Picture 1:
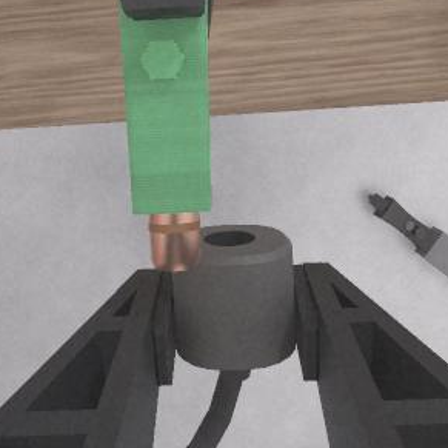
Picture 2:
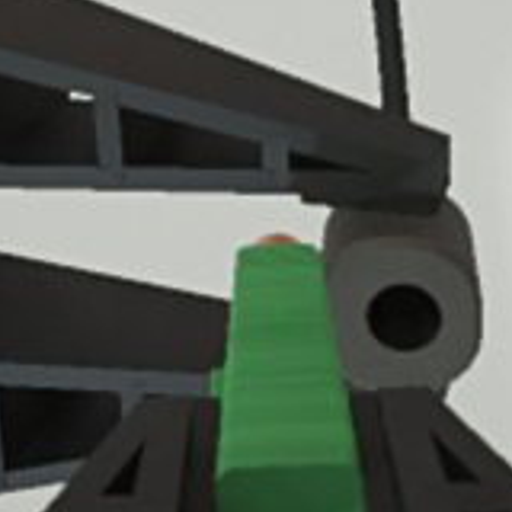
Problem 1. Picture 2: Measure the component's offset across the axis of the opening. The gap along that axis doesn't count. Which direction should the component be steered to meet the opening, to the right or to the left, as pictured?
It should be steered to the right.
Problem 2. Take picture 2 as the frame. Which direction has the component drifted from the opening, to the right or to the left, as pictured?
It has drifted to the left.
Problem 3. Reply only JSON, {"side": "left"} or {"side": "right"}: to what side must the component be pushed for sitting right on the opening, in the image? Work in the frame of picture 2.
{"side": "right"}
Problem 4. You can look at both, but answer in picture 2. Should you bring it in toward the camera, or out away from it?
Out away from it
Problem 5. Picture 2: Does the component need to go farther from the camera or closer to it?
Farther from the camera, by 5.6 mm.
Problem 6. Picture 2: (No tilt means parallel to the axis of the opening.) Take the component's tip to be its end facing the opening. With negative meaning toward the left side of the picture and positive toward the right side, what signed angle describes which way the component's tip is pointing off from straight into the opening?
-7°
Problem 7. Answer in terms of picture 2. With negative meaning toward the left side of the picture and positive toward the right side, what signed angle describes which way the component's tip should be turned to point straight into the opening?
+7°
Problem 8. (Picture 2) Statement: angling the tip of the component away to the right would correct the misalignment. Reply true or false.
true
